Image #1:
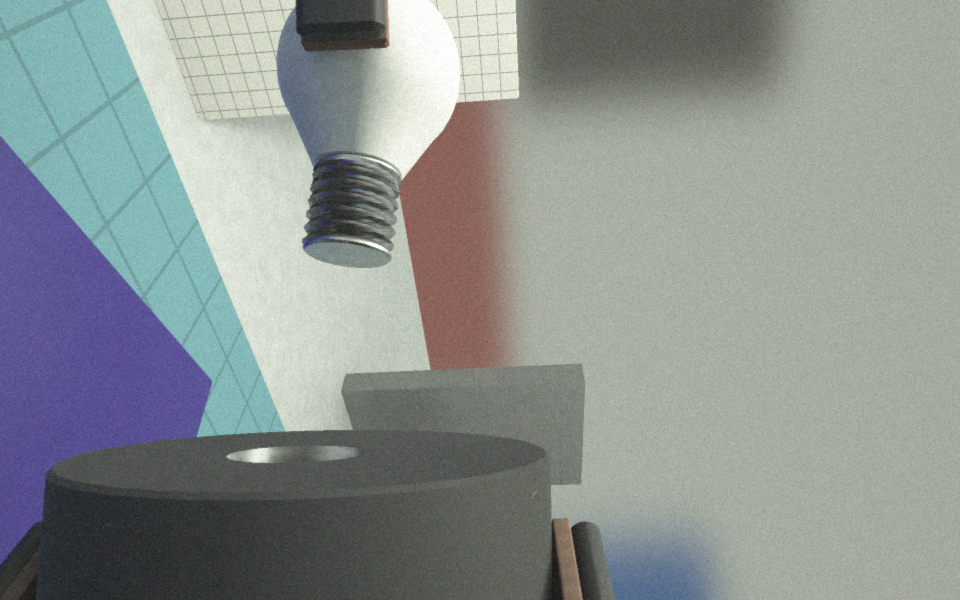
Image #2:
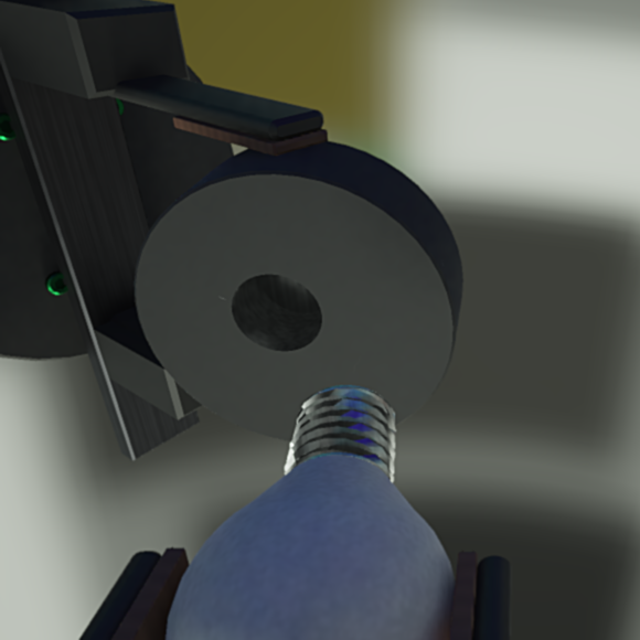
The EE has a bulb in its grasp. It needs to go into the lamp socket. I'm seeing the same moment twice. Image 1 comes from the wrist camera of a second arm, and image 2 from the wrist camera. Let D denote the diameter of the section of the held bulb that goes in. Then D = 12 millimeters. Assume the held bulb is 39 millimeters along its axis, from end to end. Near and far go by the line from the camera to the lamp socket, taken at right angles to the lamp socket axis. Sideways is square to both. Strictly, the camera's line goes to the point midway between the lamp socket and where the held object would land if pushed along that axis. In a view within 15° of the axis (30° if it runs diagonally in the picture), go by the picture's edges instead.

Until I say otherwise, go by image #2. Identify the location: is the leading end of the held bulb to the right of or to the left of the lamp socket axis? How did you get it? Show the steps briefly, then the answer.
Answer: Leading end at [347, 419], lamp socket at [277, 314]
Gap along the axis ≈ 23.4 mm
Pushed straight in, it lands at [380, 322]
Its miss has a component of 97.4 px to the right
Scale that way ≈ 6.77 px/mm
Offset = 97.4 / 6.77 = 14.4 mm
=> Right
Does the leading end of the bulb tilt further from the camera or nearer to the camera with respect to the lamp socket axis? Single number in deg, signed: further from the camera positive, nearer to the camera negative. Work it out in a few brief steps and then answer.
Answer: Leading end at [347, 419]
20 mm back along its center line: [329, 556]
If it were straight, that would be at [303, 547]
The difference has a component of 1.5 px further from the camera
At about 7.12 px/mm, that's 1.5 / 7.12 = 0.2 mm
Its tail end leans asin(0.2 / 20) = 1° that way, so its leading end points nearer to the camera
=> -1
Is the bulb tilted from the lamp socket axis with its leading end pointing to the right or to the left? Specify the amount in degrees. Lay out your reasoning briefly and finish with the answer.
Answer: Leading end at [347, 419]
20 mm back along its center line: [329, 556]
If it were straight, that would be at [303, 547]
The difference has a component of 27.7 px to the right
At about 10.15 px/mm, that's 27.7 / 10.15 = 2.7 mm
Its tail end leans asin(2.7 / 20) = 8° that way, so its leading end points to the left
=> Left, 8 deg
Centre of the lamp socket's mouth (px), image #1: [298, 453]
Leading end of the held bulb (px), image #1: [347, 256]
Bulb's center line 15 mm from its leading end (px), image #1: [360, 151]
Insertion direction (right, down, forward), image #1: [0.00, 0.99, -0.12]
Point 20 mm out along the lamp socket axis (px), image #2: [228, 393]
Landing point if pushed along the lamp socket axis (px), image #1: [342, 437]
